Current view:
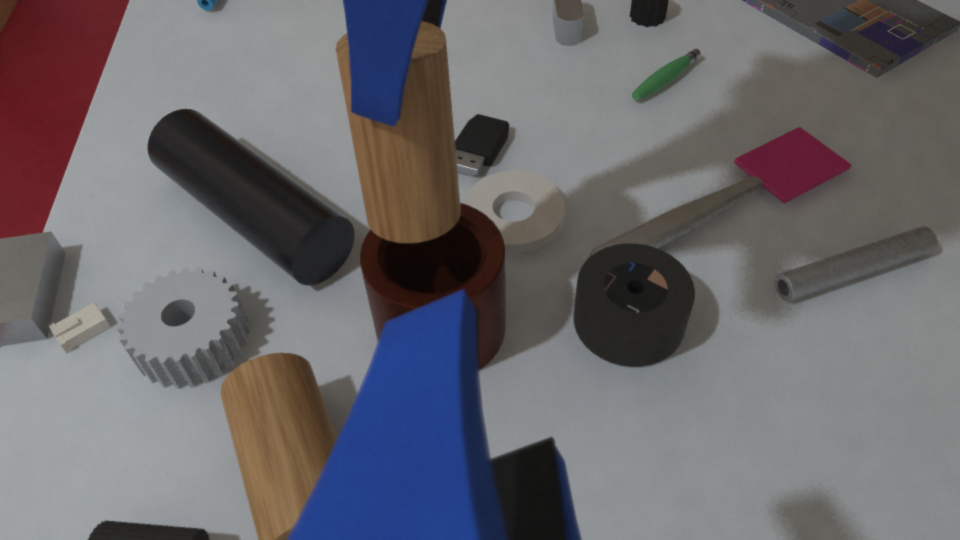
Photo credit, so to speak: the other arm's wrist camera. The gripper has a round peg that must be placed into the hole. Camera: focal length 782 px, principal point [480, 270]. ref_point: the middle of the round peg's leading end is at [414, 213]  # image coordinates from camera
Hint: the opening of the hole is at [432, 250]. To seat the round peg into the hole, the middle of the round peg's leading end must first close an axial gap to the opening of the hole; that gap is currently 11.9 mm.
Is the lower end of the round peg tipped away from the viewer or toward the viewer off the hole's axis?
toward

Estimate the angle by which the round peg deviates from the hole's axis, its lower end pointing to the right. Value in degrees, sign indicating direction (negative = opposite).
0.1

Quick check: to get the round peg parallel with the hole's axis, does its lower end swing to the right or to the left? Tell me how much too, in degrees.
left, 0.1 degrees

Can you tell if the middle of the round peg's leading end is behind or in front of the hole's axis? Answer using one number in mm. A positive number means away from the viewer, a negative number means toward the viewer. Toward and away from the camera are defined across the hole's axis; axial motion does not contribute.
6

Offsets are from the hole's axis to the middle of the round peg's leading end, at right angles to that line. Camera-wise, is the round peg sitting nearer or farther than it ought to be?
farther
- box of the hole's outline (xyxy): [383, 215, 481, 288]
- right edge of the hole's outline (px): [480, 244]
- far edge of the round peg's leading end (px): [411, 187]
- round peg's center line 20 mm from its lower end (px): [407, 161]
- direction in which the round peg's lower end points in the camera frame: [0.05, 0.76, 0.65]
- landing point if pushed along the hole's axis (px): [417, 238]
